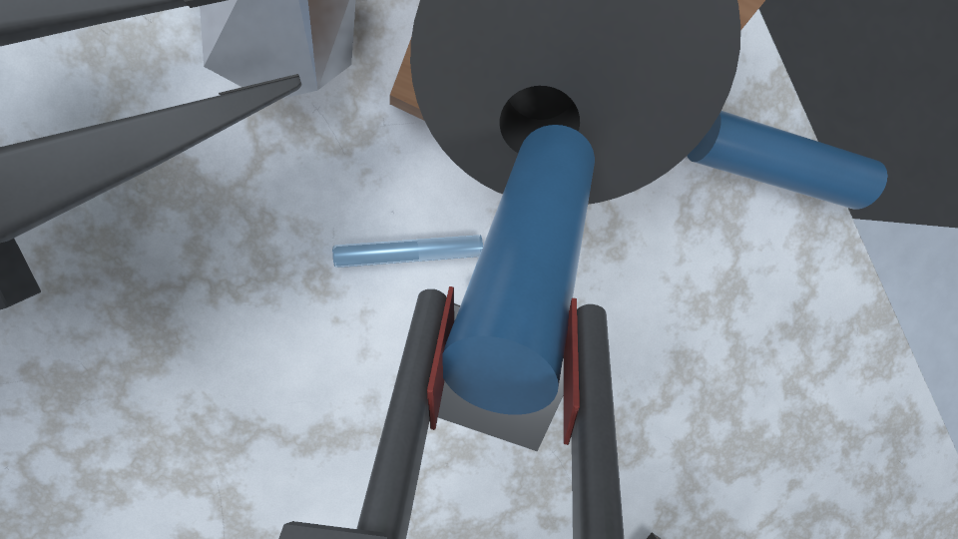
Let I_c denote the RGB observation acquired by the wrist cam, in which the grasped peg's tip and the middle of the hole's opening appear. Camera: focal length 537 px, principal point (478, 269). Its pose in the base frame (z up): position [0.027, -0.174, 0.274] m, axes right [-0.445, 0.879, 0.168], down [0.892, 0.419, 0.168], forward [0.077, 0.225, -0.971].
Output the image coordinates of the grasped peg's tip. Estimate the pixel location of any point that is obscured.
(556, 160)

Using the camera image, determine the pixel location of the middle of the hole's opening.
(539, 124)

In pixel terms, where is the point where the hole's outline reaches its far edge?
(538, 158)

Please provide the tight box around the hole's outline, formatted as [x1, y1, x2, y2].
[499, 85, 579, 158]

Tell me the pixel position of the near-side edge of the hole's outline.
(540, 85)

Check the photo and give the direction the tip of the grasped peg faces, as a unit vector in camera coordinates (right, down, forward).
[0.24, -0.64, 0.73]

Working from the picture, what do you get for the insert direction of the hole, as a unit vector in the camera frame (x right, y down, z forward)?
[0.11, -0.69, 0.72]

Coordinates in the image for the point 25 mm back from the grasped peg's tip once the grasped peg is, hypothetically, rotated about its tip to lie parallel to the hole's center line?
(555, 198)

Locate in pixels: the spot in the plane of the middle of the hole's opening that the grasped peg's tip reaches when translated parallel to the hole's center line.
(556, 151)

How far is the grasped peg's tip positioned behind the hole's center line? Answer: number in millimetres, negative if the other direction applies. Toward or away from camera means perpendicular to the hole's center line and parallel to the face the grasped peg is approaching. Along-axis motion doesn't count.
11.6

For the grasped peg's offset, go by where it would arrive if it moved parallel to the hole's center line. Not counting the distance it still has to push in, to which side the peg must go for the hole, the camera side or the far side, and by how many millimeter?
To the camera side, 11.6 mm.

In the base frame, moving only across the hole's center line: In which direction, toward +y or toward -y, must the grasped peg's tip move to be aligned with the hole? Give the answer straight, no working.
-y

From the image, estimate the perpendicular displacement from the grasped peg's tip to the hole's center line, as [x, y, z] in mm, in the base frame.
[-5.0, -11.8, 4.2]

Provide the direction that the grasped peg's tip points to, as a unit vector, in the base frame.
[-0.62, 0.10, -0.78]

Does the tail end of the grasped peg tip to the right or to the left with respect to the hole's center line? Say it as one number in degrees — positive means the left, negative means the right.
7

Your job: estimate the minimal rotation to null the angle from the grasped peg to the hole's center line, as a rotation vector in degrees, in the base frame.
[-6, -1, 5]

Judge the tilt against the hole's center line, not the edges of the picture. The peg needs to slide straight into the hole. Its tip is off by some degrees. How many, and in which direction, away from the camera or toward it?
3 degrees, away from the camera.

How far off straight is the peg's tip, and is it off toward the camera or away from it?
3°, away from the camera
